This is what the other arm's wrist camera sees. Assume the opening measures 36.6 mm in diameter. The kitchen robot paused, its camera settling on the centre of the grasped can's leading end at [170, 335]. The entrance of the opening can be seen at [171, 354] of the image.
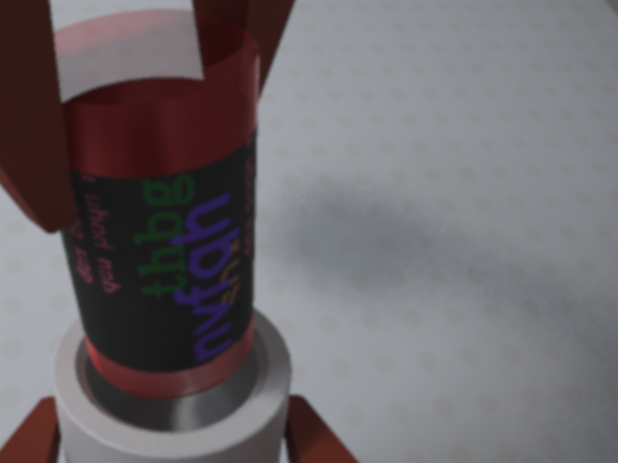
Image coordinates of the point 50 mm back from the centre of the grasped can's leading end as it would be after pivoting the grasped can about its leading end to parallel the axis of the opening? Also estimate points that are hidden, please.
[167, 110]
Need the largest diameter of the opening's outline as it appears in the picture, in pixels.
174 px
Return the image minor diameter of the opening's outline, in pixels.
125 px
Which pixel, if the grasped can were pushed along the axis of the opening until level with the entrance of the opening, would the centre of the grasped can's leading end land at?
[170, 343]
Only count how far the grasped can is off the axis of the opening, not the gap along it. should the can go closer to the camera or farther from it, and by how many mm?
closer to the camera, 3.1 mm
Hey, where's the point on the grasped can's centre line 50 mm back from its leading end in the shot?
[147, 123]
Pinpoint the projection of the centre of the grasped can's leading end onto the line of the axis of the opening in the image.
[171, 345]
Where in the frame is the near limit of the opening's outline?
[172, 425]
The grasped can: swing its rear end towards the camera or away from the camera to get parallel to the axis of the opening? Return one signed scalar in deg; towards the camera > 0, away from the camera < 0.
-5.7
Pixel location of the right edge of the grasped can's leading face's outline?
[242, 331]
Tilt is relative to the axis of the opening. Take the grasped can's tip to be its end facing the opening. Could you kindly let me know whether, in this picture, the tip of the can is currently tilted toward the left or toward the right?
The tip is tilted toward the right.
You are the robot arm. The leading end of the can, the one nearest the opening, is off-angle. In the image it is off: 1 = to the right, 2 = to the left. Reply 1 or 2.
1
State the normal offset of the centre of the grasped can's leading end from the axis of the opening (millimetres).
3.1 mm
